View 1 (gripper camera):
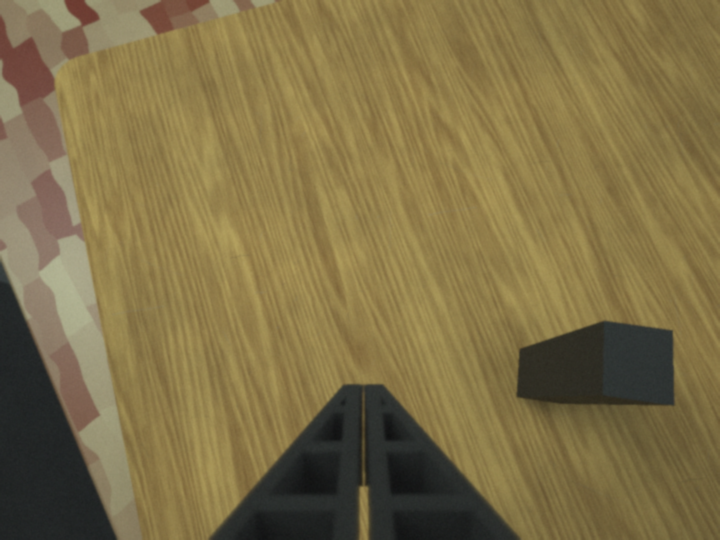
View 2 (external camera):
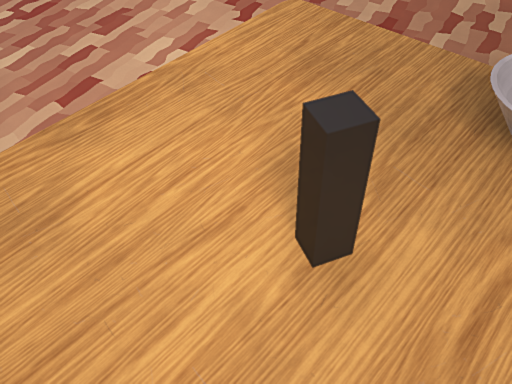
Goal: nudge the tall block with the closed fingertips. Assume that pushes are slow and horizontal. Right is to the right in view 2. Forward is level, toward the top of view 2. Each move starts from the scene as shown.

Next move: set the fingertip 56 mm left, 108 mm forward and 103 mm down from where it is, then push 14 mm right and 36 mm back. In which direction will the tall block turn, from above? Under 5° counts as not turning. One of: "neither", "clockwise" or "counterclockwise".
clockwise

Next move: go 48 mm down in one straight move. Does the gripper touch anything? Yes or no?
No

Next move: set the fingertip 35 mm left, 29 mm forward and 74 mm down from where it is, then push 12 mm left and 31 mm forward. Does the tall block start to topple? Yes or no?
Yes

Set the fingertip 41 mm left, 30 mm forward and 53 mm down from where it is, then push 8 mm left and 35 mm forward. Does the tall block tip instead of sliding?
Yes

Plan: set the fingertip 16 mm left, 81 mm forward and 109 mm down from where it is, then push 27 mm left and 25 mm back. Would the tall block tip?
No

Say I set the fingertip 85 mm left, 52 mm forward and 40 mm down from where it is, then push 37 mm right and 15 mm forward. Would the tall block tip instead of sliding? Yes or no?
Yes
